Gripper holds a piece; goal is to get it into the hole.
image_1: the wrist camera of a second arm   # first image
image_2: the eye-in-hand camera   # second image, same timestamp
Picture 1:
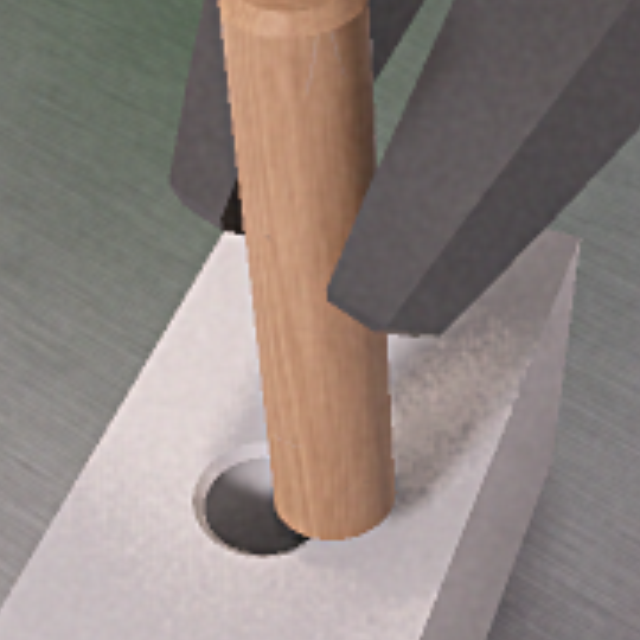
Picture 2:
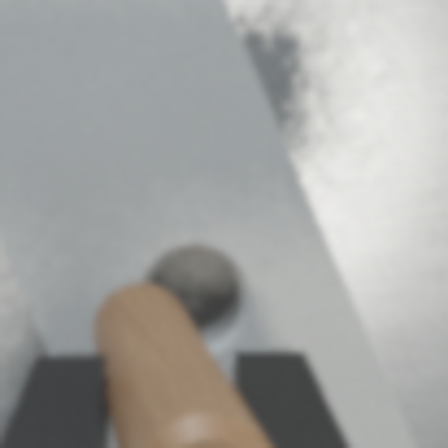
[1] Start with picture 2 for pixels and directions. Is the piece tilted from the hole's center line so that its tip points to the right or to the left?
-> left

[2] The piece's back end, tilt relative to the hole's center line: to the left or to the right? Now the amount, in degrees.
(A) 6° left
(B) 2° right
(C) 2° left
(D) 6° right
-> D
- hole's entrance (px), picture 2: (194, 301)
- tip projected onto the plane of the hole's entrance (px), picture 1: (335, 520)
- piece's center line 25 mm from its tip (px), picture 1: (319, 309)
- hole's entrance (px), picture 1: (264, 498)
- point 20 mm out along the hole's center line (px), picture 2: (199, 331)
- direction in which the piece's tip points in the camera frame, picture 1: [0.06, 0.78, 0.62]
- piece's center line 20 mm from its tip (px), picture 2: (156, 368)

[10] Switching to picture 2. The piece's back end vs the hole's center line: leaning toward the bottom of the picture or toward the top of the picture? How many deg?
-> 2° down
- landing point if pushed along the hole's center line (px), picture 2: (139, 324)
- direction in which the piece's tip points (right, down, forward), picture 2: [-0.10, -0.06, 0.99]
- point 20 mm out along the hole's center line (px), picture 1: (259, 361)
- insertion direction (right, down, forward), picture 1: [0.00, 0.72, 0.69]
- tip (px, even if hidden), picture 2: (139, 328)
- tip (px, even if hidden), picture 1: (335, 504)

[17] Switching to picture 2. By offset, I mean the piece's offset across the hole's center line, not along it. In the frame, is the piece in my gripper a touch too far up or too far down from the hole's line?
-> down

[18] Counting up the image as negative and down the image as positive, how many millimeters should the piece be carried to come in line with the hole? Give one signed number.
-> -2.9 mm

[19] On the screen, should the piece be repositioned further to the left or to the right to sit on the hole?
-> It should be repositioned further to the right.
